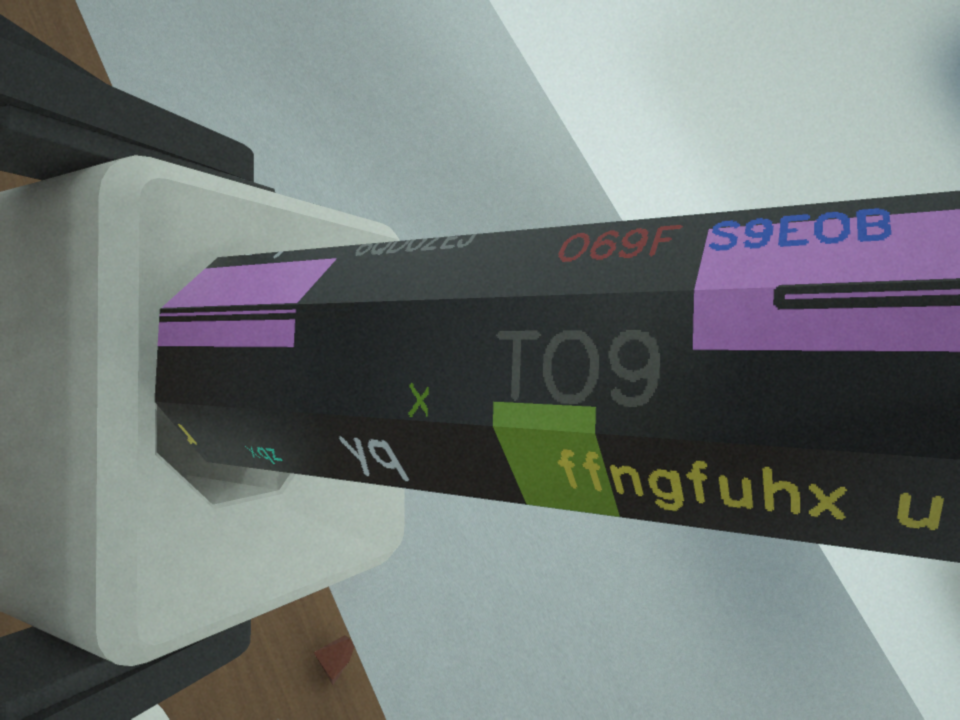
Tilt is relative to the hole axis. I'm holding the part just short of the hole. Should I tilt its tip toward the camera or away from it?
Away from the camera.
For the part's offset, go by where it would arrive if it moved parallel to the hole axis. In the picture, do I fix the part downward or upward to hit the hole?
Fix it downward in the picture.
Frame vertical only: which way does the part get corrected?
Toward the bottom
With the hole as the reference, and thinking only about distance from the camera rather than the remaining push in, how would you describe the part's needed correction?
Further from the camera
